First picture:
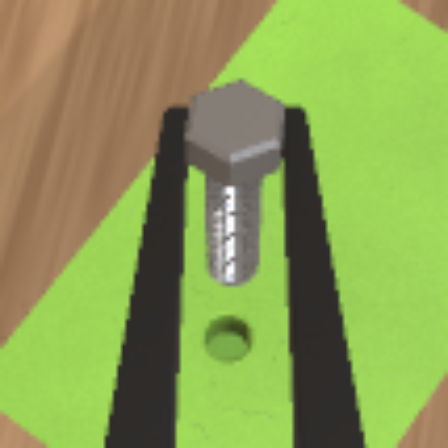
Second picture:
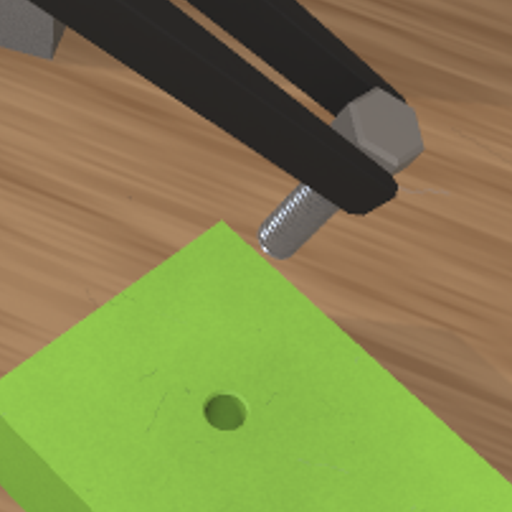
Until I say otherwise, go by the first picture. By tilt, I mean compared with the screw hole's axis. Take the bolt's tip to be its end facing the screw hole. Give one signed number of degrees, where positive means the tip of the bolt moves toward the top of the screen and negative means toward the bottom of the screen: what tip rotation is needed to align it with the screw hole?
20
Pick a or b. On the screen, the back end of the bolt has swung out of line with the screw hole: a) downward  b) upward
b
